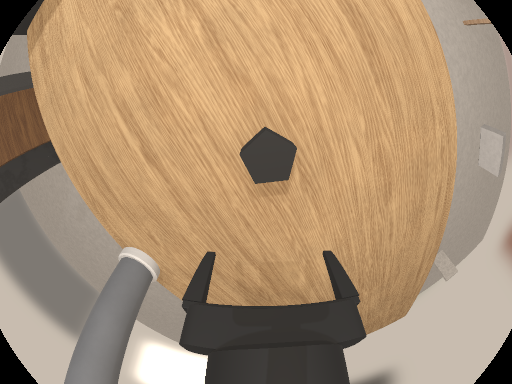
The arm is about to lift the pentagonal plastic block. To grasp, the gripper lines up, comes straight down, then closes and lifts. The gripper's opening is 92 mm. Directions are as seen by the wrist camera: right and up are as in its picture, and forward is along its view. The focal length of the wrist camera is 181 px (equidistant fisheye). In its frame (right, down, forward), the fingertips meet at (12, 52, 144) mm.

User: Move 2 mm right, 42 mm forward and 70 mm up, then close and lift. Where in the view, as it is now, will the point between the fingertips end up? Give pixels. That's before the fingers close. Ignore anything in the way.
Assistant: (269, 174)

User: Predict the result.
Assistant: It's held firmly, and lifts cleanly.

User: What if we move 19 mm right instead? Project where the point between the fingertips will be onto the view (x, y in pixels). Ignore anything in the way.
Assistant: (292, 254)

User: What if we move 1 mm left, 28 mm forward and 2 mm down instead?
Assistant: (267, 247)

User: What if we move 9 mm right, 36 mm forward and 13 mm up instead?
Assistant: (276, 230)

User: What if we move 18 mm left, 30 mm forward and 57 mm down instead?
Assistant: (249, 293)

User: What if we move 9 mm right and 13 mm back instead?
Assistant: (283, 260)

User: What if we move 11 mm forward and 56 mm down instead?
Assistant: (268, 301)

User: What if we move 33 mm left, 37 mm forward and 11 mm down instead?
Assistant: (235, 252)

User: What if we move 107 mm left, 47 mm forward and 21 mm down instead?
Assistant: (175, 253)
